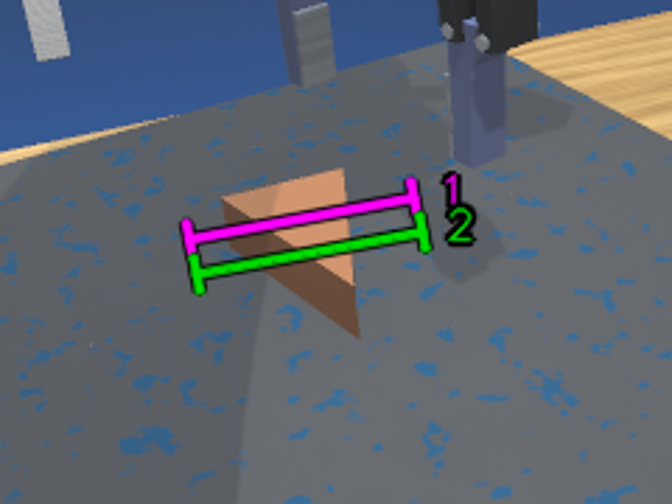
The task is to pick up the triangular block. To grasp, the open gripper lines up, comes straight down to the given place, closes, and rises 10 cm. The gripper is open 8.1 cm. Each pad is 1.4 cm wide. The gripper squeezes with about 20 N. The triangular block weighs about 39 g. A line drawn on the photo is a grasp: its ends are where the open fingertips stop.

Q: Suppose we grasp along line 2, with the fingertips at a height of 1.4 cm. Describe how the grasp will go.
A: It's held firmly, and lifts cleanly.
